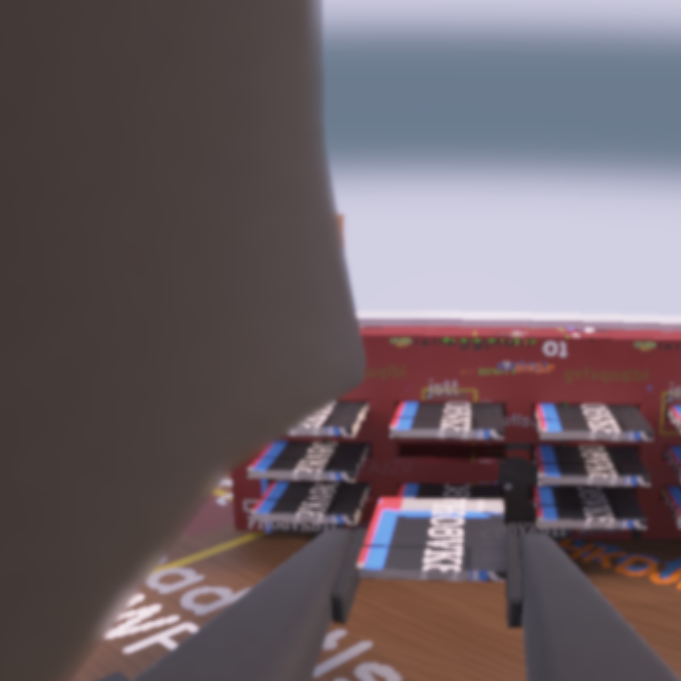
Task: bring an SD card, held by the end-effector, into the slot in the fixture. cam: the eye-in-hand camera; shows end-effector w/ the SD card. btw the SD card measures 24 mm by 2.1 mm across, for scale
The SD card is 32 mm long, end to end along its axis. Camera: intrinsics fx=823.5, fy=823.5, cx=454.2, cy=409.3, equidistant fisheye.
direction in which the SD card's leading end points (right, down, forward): [0.04, -0.25, 0.97]
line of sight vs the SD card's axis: 21.1°
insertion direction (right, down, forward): [0.04, -0.25, 0.97]
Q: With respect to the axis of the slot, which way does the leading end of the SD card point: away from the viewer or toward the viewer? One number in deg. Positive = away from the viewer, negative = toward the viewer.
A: 0.0
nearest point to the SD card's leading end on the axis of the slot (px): (443, 504)
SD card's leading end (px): (441, 504)
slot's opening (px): (450, 452)
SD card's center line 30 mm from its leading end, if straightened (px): (431, 569)
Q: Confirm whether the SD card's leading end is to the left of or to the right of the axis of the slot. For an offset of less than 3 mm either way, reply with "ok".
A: ok
